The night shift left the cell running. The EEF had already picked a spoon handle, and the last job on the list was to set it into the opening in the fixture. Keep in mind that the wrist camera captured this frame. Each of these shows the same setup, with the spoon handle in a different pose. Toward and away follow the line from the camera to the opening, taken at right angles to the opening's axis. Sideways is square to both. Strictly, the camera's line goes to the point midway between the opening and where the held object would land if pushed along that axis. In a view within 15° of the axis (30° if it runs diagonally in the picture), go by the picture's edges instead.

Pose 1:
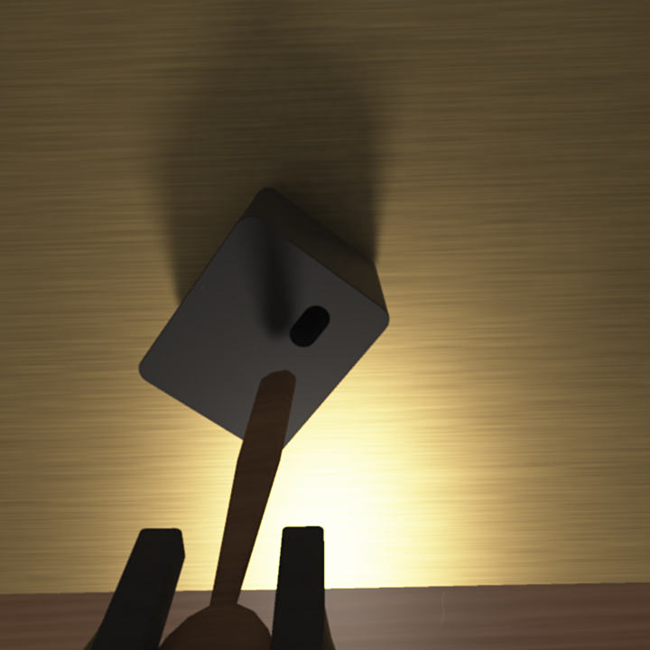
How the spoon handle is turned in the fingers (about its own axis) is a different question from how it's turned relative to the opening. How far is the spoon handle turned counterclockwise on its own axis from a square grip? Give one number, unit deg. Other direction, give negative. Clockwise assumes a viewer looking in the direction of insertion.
12
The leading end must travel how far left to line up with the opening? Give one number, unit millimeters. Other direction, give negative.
-7.8
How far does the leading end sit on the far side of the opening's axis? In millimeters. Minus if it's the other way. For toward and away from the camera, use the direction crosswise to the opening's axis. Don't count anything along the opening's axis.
14.6
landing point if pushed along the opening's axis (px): (281, 362)
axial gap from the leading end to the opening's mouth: 9.3 mm

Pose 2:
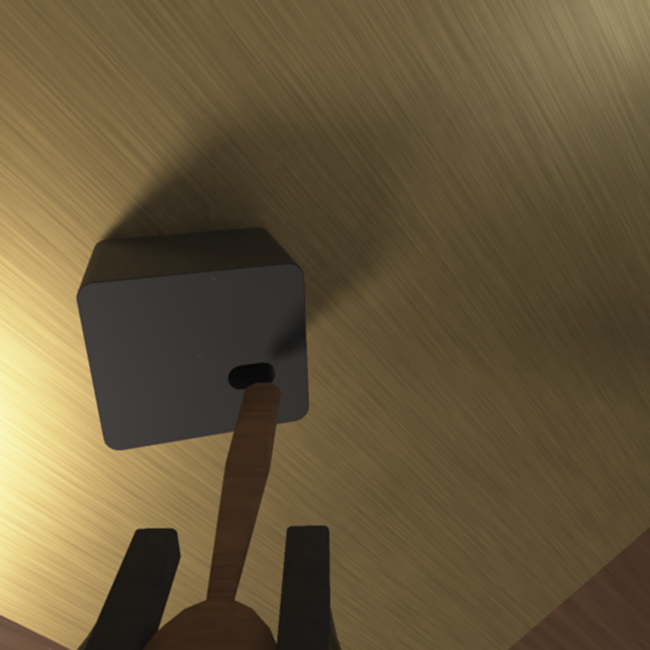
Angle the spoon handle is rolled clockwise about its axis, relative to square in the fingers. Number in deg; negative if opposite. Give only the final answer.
0
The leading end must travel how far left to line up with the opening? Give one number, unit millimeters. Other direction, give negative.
2.5
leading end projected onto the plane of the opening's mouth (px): (259, 374)
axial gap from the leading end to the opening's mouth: 9.3 mm

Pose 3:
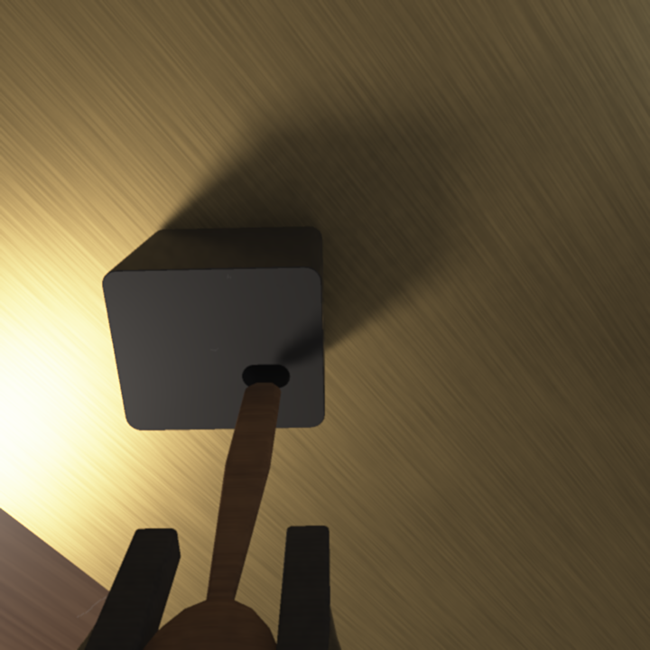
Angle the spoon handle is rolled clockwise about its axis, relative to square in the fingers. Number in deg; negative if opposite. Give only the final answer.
0
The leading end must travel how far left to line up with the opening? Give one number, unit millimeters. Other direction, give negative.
0.0
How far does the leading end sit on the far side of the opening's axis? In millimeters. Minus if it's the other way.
0.0
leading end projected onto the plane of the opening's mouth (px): (266, 376)
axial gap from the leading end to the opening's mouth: 7.3 mm

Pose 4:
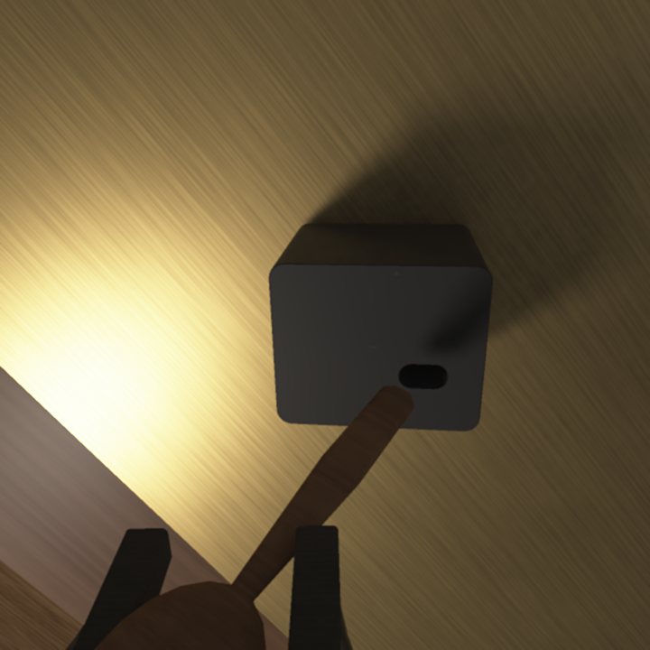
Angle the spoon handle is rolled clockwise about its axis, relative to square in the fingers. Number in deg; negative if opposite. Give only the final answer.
19
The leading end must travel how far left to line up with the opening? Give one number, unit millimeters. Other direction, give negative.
-7.2
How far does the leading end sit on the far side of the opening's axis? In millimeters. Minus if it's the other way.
-1.1
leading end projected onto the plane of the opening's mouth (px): (401, 374)
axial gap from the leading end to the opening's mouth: 12.6 mm

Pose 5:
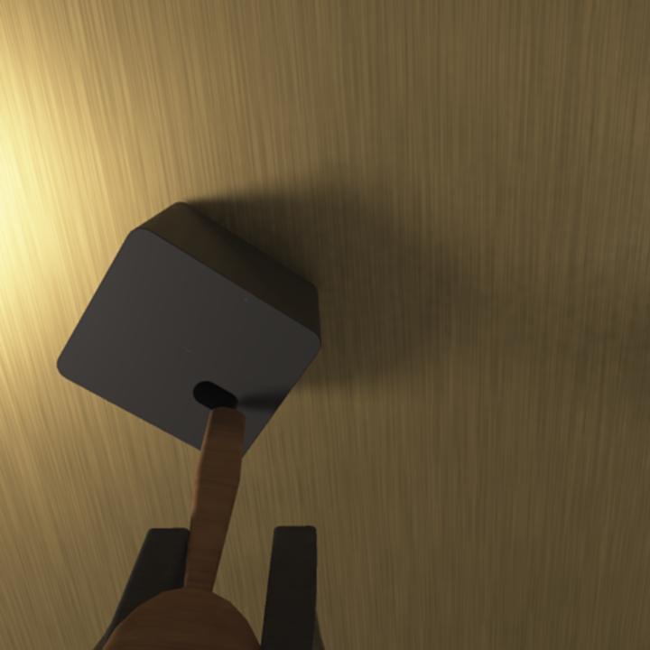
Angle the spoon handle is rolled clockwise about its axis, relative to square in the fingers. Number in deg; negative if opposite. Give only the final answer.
16
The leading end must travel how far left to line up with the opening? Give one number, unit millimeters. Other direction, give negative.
5.5
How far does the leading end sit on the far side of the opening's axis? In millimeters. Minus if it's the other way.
1.3
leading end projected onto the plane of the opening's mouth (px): (230, 405)
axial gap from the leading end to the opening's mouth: 4.4 mm

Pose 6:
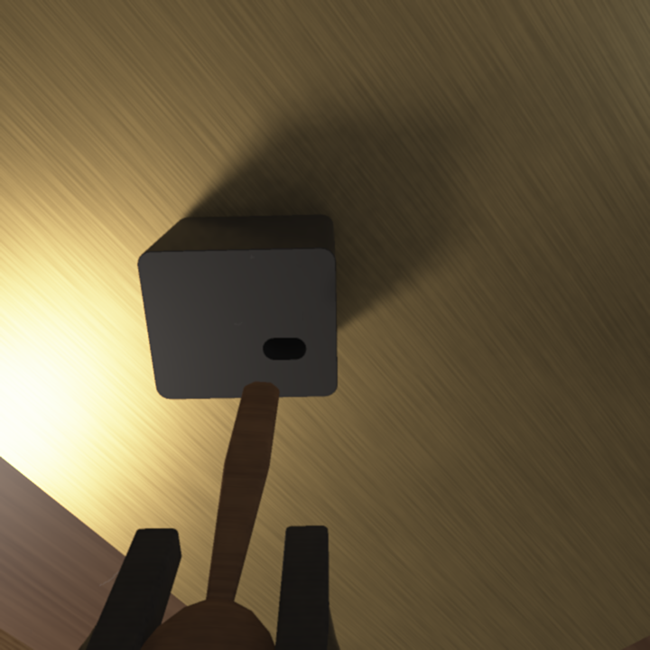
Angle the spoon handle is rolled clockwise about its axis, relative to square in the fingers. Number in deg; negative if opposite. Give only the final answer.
5
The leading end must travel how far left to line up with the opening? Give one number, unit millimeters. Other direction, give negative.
-5.3
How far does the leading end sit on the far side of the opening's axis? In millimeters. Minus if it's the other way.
1.2
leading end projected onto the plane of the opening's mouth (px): (270, 349)
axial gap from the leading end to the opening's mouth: 29.0 mm

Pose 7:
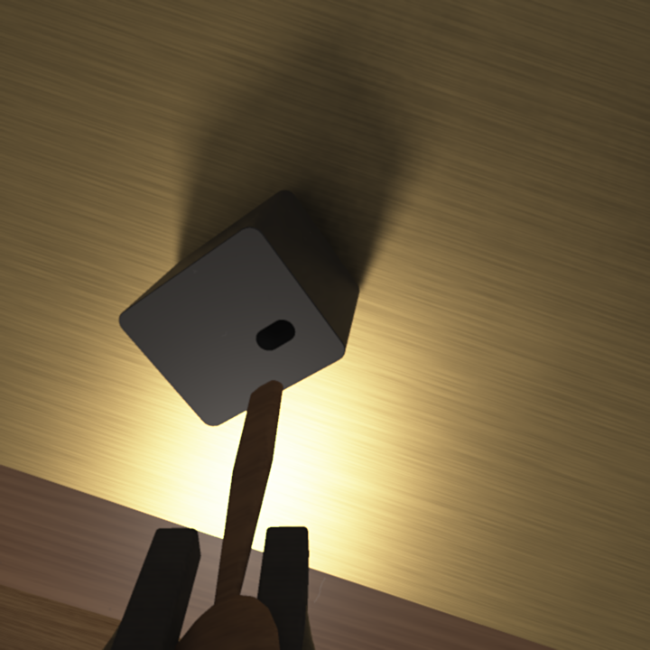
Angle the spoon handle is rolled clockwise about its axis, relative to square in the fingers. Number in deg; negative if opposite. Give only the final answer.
-29
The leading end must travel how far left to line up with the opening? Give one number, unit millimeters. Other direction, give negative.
5.3
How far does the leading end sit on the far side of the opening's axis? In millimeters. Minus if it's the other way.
2.9
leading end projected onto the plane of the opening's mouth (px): (285, 347)
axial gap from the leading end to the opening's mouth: 28.2 mm

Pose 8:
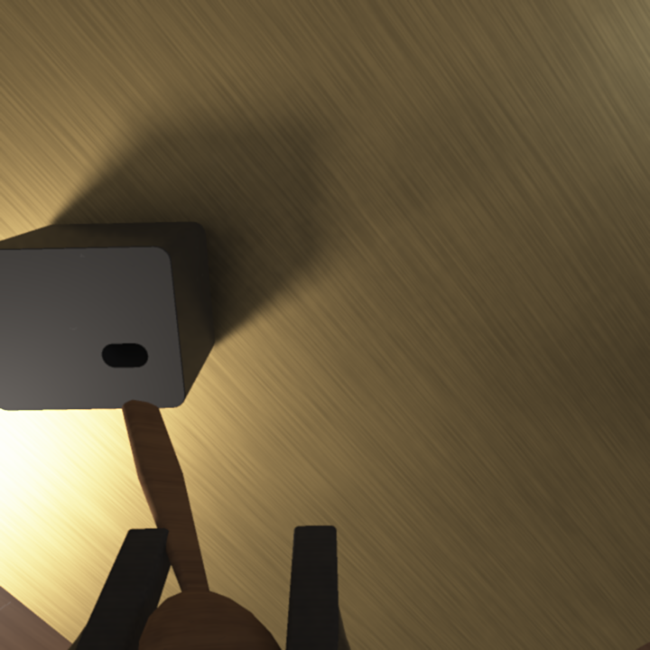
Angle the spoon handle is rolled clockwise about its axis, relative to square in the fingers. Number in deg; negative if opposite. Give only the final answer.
24
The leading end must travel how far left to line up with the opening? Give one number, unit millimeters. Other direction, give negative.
10.8
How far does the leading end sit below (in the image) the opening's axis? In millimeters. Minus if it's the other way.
8.9
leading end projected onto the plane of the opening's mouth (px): (157, 378)
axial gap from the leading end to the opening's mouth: 21.4 mm
